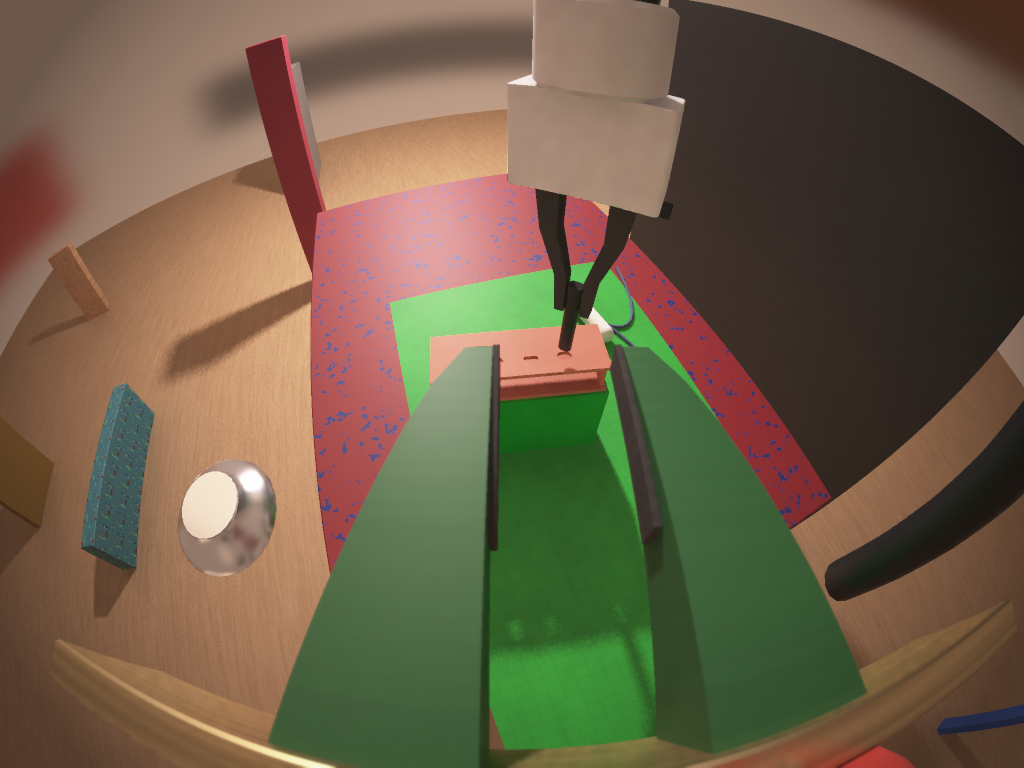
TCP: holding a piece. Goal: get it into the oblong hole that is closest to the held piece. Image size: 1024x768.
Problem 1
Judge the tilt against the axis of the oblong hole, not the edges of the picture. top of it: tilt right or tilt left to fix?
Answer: left

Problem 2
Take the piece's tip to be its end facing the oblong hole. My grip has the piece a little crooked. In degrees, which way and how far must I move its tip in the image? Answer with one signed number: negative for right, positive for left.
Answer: -2°

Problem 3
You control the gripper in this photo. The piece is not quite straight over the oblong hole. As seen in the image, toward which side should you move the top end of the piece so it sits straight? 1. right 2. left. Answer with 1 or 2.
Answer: 2

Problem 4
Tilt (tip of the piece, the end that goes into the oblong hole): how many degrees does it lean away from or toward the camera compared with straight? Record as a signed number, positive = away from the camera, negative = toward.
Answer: 6°

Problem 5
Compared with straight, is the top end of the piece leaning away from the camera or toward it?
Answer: Toward

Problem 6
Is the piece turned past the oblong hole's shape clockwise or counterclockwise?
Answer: clockwise
